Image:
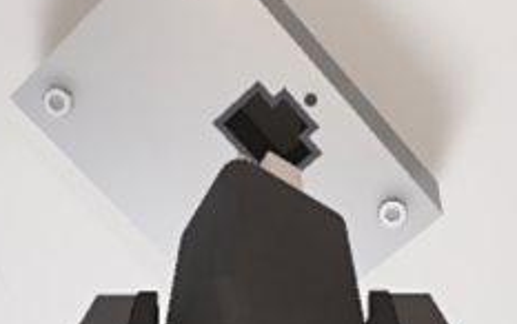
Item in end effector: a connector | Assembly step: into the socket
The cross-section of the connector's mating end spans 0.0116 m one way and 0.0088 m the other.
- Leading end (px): (263, 195)
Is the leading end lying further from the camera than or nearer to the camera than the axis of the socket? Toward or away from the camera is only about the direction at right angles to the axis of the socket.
Further
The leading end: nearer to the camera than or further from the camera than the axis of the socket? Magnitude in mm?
Further, 1 mm
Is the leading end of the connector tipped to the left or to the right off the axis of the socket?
Left
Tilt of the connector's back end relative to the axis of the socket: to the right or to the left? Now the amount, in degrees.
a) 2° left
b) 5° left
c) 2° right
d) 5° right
d
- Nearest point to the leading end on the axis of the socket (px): (253, 185)
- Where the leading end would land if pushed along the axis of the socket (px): (276, 146)
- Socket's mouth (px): (267, 138)
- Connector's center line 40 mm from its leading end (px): (263, 321)
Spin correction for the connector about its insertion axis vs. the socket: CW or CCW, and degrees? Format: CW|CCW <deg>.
CW 16
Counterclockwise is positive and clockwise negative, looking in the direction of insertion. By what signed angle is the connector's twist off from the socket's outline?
+16°
